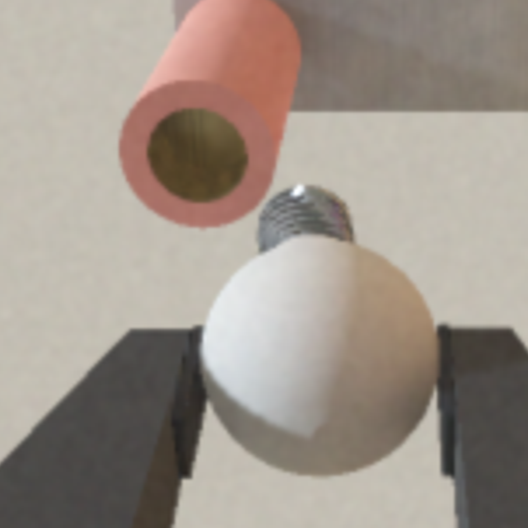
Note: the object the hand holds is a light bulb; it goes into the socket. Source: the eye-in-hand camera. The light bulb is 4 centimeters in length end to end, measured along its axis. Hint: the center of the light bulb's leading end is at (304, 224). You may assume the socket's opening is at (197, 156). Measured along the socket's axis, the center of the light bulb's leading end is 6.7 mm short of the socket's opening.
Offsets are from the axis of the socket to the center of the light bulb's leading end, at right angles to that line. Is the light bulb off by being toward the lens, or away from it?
Away from the lens, 2.1 mm.
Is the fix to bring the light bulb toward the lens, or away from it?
Toward the lens, 2.1 mm.
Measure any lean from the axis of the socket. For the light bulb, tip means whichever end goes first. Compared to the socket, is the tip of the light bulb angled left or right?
Left.
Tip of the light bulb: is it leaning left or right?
Left.
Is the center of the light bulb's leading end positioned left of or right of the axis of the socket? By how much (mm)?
Right, 15.0 mm
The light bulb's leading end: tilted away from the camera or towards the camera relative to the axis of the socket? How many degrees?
Towards, 6 degrees
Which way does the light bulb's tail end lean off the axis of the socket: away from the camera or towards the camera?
Away
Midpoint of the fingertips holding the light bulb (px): (322, 353)
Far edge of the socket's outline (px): (186, 200)
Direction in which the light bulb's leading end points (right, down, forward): [-0.13, -0.60, 0.79]
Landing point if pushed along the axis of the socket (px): (307, 203)
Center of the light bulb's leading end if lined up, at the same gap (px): (189, 175)
